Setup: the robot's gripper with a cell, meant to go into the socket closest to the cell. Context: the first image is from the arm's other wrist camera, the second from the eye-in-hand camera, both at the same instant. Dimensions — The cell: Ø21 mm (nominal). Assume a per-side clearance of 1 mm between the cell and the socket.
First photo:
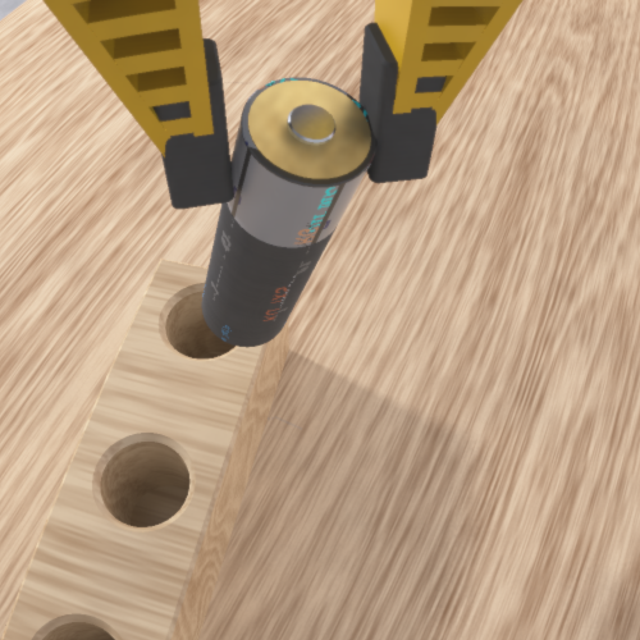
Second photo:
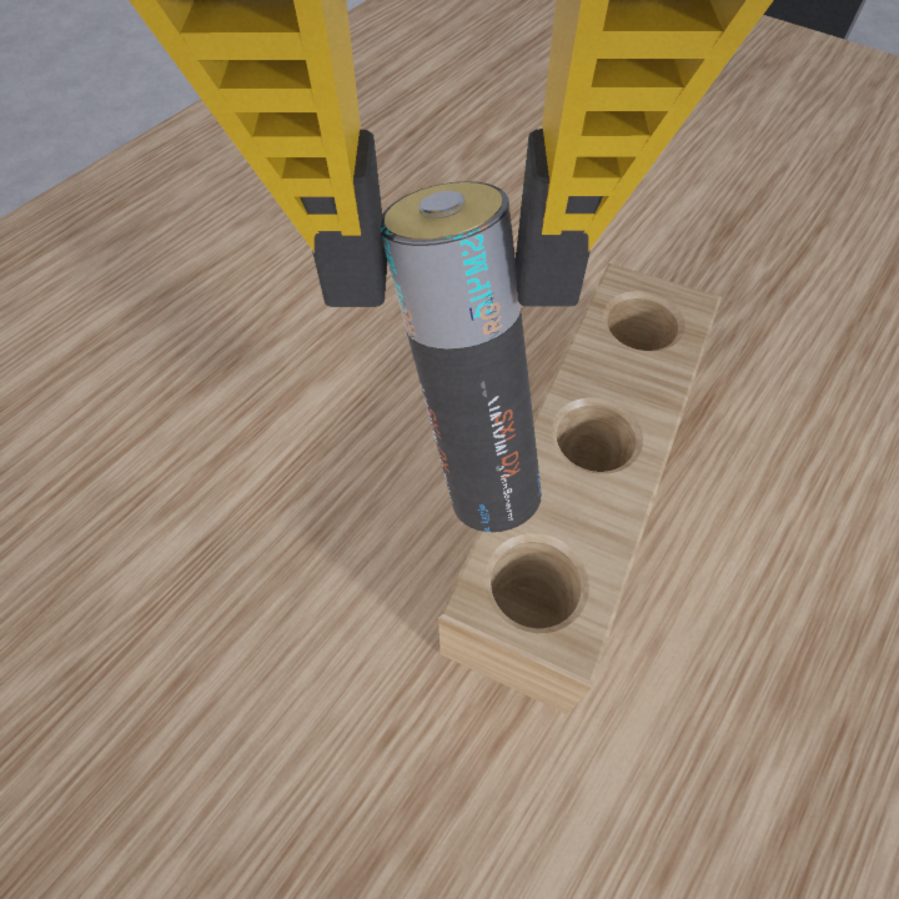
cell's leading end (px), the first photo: x=244, y=306
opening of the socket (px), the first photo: x=205, y=320
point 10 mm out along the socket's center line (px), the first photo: x=200, y=299
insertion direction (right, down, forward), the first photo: [0.00, 0.52, 0.85]
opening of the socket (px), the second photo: x=536, y=581
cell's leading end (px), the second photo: x=496, y=497
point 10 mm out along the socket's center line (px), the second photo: x=541, y=566
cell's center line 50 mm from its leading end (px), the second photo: x=462, y=316
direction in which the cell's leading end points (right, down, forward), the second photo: [0.17, 0.70, 0.69]
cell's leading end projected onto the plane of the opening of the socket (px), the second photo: x=491, y=535
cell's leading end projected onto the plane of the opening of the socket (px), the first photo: x=250, y=352

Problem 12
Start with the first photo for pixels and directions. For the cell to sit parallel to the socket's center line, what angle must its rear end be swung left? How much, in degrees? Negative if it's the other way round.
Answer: 10

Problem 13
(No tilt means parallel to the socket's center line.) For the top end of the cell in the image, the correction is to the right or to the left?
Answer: left

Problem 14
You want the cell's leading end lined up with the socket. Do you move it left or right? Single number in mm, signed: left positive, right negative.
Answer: 10.7

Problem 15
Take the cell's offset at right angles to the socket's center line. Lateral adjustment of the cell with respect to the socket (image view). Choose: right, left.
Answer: Left

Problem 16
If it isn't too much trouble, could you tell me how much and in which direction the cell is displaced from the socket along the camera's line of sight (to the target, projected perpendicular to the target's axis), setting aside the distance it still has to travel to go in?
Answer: 12.7 mm toward the camera

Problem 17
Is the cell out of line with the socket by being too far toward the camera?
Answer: Yes

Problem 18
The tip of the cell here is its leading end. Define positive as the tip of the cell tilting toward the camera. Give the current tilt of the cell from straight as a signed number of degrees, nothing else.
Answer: -14

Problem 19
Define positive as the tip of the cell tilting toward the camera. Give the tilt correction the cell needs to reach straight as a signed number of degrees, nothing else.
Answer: 14

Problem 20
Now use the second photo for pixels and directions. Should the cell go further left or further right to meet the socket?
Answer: right

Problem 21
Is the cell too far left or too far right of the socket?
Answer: left
